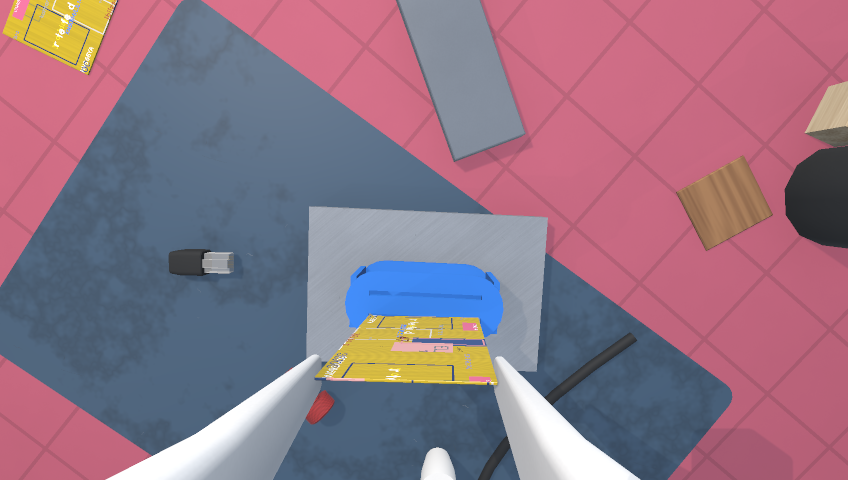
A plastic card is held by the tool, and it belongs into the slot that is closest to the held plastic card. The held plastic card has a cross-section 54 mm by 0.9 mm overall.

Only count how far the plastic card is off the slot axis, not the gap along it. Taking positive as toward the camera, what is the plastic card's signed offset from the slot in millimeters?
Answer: +1.0 mm
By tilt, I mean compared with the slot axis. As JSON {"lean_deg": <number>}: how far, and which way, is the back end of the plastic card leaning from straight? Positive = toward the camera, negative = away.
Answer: {"lean_deg": 3.2}
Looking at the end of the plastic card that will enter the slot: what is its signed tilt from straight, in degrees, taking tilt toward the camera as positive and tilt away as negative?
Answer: -3.2°
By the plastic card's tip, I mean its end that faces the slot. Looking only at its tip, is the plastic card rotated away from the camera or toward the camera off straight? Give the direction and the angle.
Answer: Away from the camera, 3.2°
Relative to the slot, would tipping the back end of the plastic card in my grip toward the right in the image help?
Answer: Yes
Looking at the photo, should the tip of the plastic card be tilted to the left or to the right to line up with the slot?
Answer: To the left.
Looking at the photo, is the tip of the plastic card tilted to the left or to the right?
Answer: To the right.
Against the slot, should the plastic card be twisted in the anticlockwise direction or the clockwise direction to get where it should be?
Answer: clockwise
